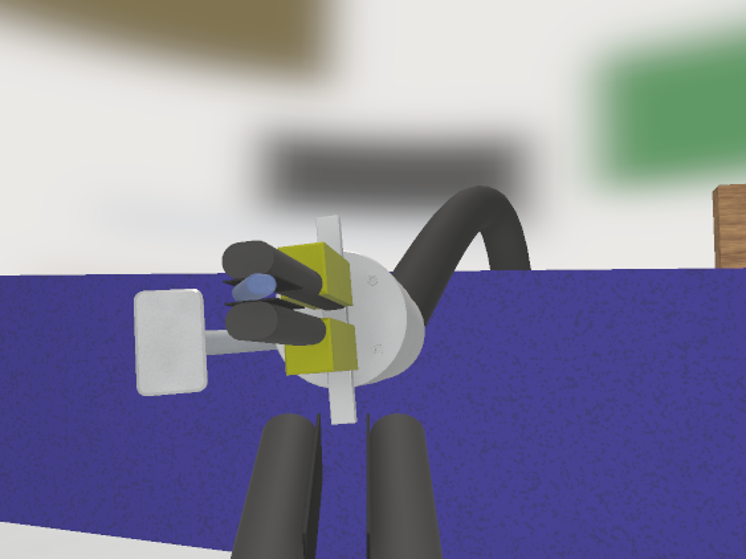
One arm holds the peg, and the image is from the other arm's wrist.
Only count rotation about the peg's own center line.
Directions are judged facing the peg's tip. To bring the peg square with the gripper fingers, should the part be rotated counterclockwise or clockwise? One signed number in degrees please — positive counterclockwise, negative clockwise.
6
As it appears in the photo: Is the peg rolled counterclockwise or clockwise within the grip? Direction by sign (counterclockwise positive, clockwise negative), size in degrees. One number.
-6
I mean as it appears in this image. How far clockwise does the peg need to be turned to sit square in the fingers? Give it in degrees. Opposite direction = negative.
-6
